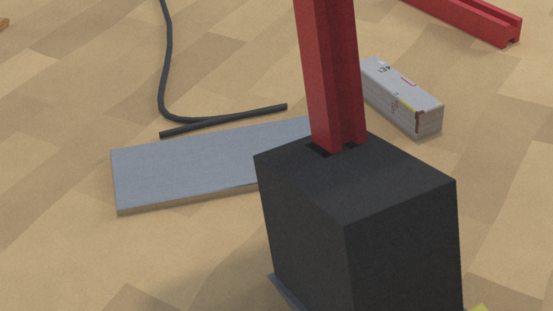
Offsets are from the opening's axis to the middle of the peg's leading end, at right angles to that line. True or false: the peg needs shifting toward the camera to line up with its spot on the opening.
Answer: True

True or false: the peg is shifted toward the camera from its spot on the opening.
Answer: False

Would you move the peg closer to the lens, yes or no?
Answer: Yes

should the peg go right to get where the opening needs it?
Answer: no

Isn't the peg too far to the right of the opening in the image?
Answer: Yes
